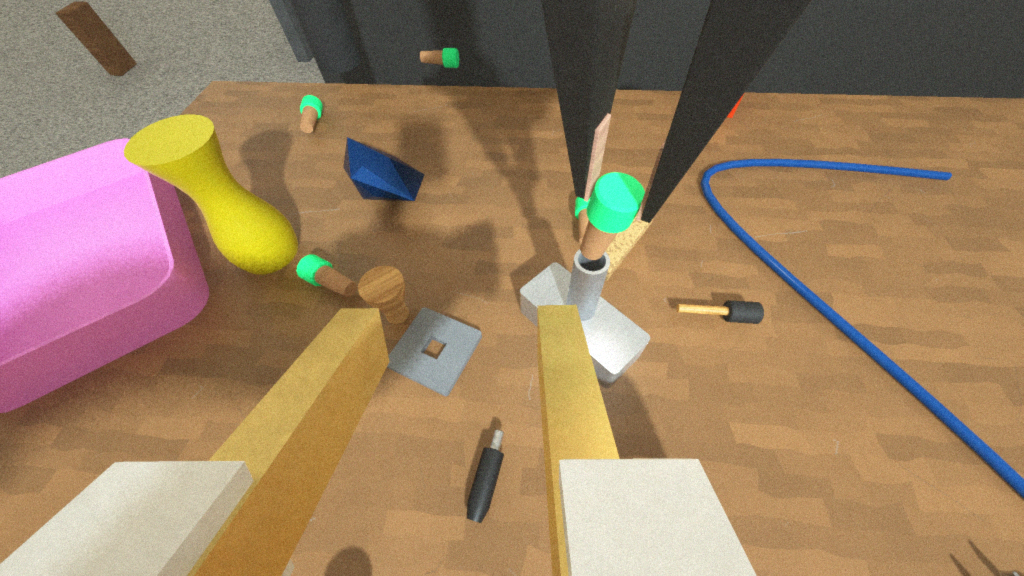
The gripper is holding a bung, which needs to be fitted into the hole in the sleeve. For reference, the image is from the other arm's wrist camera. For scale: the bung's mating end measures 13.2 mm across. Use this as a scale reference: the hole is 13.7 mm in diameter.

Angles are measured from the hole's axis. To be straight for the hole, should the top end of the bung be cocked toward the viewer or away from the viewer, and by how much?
Away from the viewer, 5.4°
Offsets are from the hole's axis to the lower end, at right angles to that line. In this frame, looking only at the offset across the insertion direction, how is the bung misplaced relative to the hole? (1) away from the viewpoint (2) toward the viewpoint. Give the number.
2
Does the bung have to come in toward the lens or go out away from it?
out
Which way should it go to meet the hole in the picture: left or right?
Right
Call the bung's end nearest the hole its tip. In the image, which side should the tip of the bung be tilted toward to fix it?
Right
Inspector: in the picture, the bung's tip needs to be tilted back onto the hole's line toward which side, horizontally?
Right
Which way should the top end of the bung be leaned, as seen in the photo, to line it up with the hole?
Left
